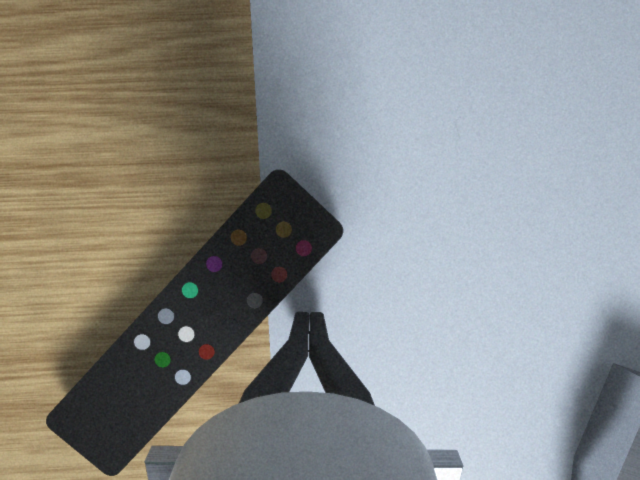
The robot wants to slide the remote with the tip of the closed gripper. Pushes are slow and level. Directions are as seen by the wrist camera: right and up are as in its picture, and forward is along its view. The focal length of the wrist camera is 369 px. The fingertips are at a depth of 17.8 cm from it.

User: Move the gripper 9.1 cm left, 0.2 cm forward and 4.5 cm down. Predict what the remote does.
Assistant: It slides, and turns clockwise by about 10° (seen from above).
